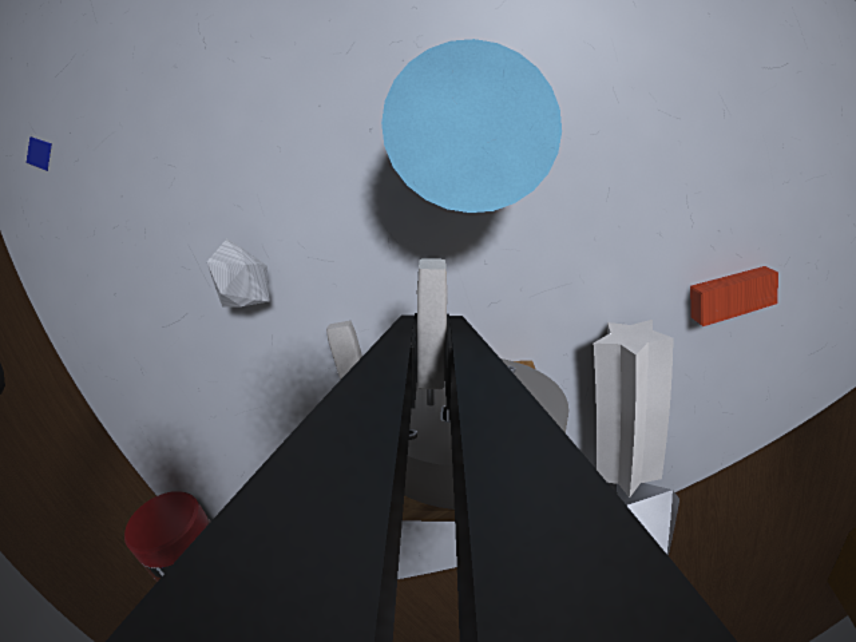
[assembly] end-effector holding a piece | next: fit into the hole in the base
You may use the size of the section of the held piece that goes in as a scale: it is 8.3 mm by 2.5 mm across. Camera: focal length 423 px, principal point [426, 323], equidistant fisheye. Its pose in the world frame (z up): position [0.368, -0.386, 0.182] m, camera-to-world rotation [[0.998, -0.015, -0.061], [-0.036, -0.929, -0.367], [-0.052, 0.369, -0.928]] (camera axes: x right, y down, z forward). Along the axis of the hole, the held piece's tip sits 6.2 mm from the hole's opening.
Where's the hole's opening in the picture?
[447, 413]
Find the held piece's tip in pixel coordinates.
[431, 399]
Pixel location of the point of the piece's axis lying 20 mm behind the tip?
[431, 339]
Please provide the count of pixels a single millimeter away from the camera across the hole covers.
1.7
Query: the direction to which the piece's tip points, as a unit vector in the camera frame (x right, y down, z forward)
[0.00, 0.93, 0.38]
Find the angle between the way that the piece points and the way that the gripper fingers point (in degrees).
90
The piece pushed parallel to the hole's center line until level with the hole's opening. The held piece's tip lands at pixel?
[431, 415]
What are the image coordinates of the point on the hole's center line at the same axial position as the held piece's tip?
[447, 396]
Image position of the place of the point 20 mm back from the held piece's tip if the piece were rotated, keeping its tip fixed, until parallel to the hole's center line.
[428, 339]
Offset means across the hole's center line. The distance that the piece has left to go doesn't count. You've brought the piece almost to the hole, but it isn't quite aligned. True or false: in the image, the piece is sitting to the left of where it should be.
True
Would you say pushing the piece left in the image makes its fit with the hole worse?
Yes
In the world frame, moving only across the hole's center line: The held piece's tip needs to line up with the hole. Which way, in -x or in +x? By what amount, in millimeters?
5 mm +x
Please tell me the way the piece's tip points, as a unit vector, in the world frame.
[-0.04, -1.00, -0.01]
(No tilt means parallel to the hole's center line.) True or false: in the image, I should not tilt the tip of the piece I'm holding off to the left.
True
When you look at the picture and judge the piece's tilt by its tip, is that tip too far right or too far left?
The tip is too far left.
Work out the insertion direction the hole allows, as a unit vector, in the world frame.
[0.00, -1.00, 0.00]
